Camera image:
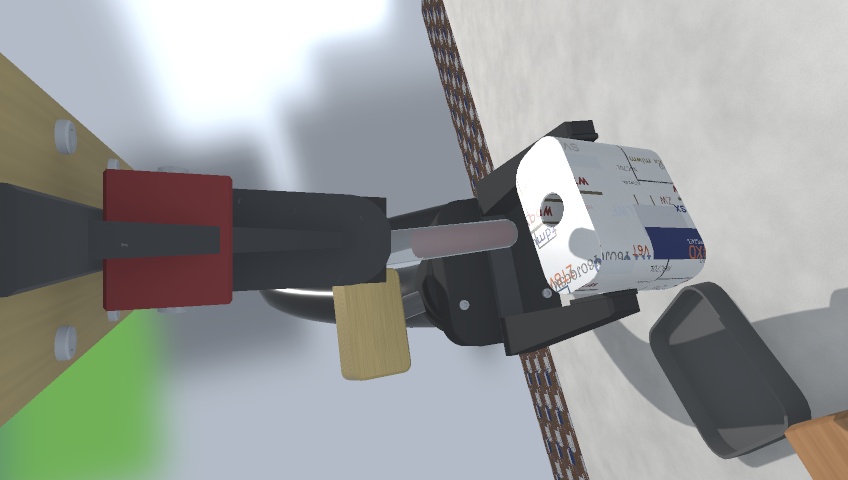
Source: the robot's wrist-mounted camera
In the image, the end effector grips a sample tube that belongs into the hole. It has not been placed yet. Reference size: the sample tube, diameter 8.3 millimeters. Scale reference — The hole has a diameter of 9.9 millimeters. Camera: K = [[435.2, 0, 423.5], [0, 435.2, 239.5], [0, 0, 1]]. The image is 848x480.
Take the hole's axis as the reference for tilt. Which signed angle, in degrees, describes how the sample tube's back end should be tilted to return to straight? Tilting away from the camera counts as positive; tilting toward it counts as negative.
+10°
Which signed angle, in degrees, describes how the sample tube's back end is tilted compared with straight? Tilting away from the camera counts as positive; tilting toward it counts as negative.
-10°
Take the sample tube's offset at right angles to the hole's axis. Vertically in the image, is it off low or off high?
Low
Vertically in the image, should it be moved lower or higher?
Higher
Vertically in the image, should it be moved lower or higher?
Higher
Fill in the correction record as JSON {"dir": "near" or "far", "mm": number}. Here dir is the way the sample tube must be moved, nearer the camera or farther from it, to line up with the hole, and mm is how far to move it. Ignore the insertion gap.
{"dir": "near", "mm": 3.2}
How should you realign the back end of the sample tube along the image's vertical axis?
Tilt it up
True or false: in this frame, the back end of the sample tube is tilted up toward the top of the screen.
False
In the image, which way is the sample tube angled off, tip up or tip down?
Tip up
